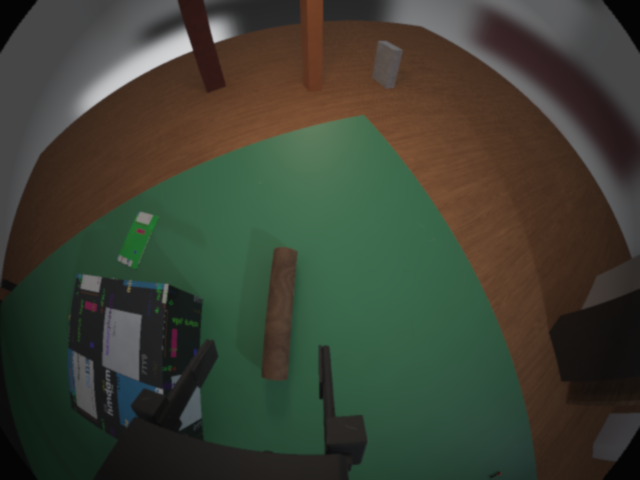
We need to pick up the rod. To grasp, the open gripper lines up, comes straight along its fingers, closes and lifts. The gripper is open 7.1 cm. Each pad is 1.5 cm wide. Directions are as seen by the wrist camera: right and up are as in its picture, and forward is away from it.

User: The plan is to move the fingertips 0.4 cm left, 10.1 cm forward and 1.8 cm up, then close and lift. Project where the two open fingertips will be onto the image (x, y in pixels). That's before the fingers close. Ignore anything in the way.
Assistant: (249, 292) and (315, 293)

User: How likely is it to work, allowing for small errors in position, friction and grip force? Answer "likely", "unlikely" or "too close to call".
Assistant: likely

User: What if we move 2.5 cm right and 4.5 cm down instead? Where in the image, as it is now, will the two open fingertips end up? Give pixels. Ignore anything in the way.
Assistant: (257, 402) and (353, 403)

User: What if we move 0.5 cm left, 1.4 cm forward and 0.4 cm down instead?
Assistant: (218, 343) and (311, 348)

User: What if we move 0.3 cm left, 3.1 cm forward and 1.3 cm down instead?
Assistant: (230, 346) and (315, 350)

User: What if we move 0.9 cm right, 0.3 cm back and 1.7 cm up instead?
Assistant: (223, 329) and (332, 332)

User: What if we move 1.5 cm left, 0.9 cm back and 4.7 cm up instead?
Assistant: (183, 283) and (291, 286)

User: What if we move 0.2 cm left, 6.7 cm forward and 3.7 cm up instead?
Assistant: (240, 280) and (316, 281)

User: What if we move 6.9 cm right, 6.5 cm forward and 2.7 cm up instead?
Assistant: (316, 293) and (393, 290)

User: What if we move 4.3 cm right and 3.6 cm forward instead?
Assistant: (283, 333) and (372, 331)
